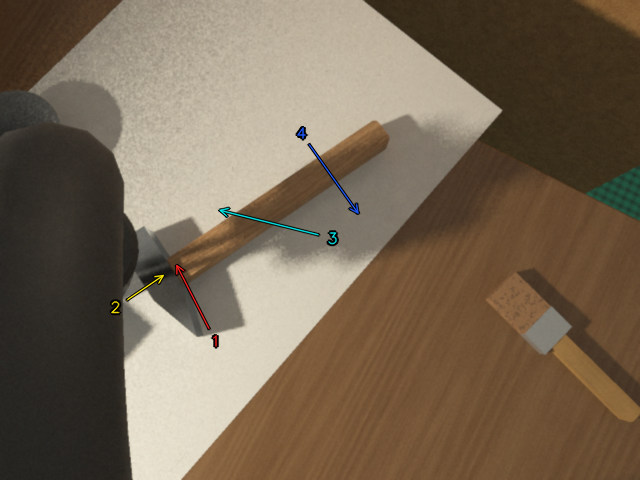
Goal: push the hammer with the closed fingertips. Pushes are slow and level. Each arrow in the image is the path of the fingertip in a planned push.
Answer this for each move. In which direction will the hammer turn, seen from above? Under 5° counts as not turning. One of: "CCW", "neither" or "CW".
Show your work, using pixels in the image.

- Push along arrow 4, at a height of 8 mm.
Center of mass: (176, 266)
Path: (309, 144) to (357, 212)
Looking along the push, its line passes 174 mm left of the center of mass.
Pushing on the left turns it clockwise.
Answer: CW
